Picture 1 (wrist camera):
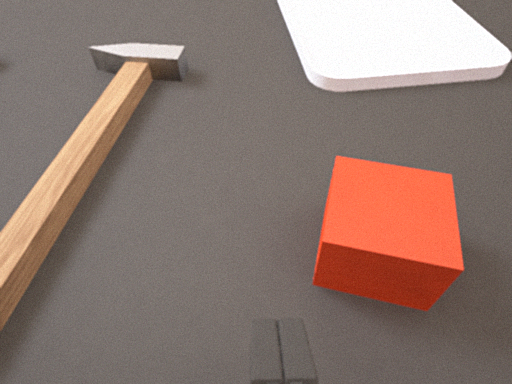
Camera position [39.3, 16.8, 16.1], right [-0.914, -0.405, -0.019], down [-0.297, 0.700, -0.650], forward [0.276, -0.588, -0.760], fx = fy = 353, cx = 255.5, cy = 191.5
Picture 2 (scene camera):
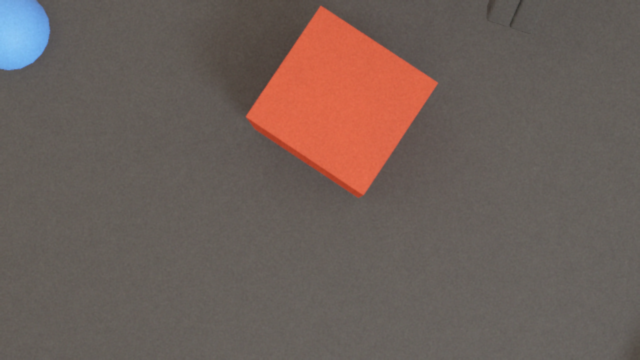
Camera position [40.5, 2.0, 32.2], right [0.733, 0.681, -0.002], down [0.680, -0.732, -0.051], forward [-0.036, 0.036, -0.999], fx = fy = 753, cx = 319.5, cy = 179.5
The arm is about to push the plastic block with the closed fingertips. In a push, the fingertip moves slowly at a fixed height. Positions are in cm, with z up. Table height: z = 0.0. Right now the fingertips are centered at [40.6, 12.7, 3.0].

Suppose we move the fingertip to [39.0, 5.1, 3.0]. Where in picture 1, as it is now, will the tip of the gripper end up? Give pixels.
[367, 201]

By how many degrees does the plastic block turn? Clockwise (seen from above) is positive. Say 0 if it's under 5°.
26

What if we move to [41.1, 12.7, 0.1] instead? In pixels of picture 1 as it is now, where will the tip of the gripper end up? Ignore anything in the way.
[264, 355]

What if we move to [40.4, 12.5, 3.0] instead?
[282, 333]

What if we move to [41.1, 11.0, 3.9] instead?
[281, 281]

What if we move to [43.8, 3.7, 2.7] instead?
[282, 159]

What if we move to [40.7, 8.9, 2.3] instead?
[306, 260]
